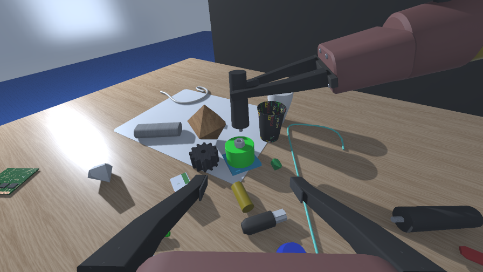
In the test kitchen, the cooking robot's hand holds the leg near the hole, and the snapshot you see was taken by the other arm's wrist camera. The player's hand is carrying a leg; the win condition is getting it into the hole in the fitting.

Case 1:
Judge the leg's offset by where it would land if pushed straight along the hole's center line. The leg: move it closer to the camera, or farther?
Closer
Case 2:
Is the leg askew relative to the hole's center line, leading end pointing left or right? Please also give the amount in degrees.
1° left
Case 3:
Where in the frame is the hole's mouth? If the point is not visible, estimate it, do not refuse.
(239, 140)
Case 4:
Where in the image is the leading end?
(240, 130)
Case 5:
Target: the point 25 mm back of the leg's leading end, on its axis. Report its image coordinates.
(239, 115)
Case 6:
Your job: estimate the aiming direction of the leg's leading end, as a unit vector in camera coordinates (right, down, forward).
[0.05, 0.84, 0.55]
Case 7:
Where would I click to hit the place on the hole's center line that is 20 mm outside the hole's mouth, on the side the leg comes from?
(238, 129)
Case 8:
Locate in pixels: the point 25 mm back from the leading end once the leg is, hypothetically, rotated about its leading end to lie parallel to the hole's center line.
(239, 115)
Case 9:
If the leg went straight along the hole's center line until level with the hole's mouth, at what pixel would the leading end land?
(241, 136)
